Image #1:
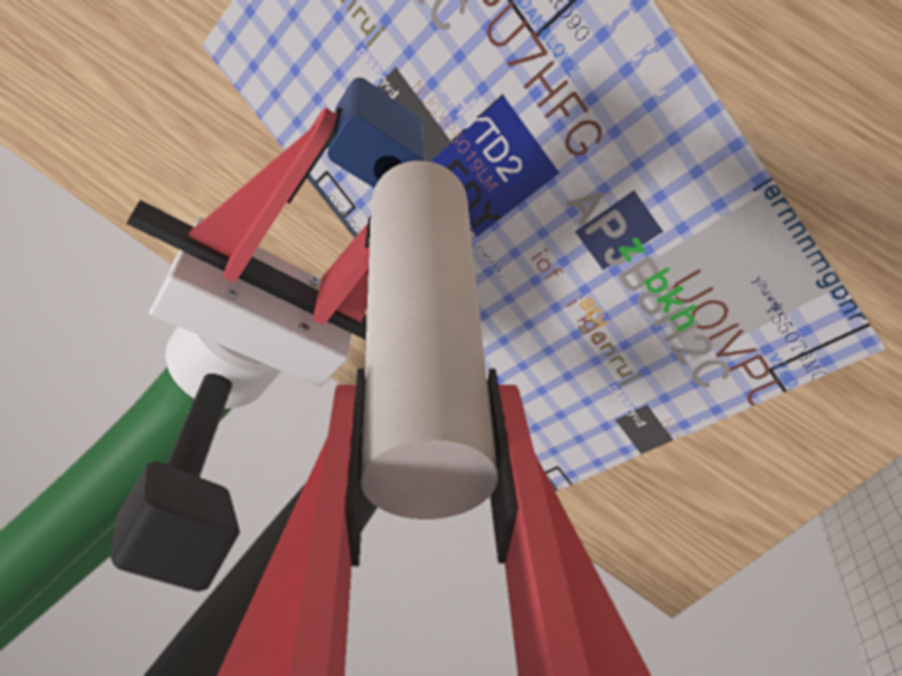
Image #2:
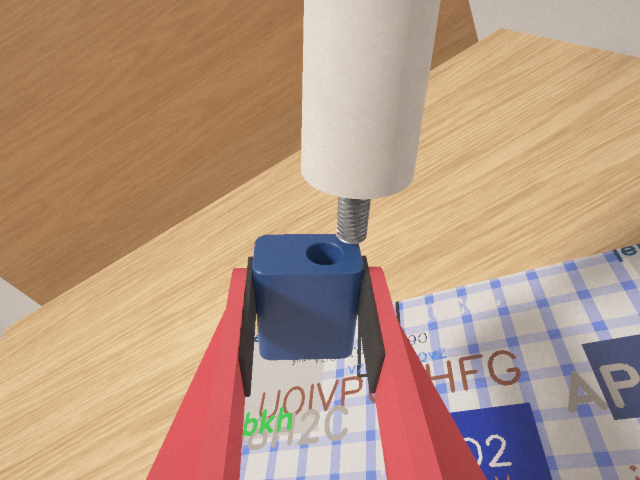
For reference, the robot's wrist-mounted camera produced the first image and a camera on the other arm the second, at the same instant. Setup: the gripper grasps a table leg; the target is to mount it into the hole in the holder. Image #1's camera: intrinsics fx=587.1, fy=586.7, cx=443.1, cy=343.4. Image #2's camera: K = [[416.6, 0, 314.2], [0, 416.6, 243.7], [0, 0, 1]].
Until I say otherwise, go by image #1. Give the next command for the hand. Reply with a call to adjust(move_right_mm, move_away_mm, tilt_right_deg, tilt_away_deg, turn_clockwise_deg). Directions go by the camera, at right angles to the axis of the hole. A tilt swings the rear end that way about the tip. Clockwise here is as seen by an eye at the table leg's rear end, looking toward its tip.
adjust(-10.7, -0.7, 1, 0, 0)
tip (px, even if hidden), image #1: (418, 174)
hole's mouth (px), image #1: (388, 170)
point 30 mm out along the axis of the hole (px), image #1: (388, 211)
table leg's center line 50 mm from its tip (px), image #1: (421, 249)
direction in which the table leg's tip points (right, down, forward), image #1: [-0.05, -0.67, 0.74]
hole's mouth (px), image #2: (324, 252)
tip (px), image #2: (351, 235)
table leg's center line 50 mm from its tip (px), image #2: (365, 73)
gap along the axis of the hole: 2 mm
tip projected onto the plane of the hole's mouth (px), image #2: (350, 241)
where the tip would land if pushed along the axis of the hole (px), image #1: (418, 171)
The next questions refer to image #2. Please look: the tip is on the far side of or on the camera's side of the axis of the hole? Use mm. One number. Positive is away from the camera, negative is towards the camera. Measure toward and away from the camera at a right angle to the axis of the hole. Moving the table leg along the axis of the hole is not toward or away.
7
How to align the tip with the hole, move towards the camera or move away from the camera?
towards
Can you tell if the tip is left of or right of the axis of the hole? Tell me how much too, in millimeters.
right, 8 mm
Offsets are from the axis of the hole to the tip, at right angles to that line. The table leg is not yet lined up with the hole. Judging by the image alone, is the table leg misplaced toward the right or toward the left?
Toward the right
